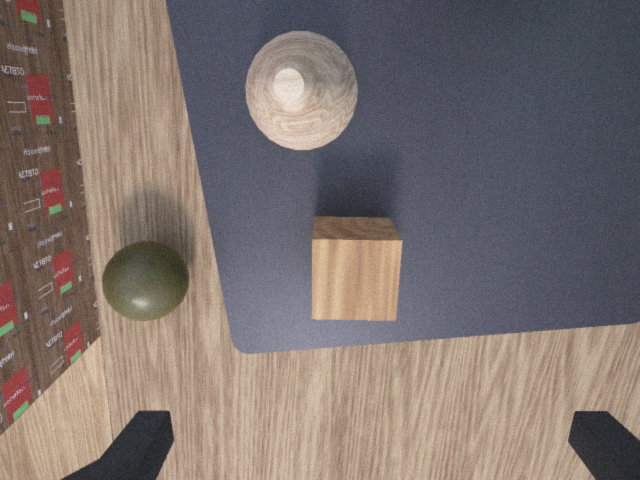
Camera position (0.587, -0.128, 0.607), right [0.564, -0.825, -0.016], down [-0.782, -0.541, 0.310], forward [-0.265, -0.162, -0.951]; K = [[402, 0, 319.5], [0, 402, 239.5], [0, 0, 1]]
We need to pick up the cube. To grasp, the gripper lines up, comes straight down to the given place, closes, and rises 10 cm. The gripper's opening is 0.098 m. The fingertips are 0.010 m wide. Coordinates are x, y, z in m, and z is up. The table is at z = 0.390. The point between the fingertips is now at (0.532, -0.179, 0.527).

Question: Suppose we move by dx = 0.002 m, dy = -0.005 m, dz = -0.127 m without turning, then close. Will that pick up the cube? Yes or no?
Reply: Yes
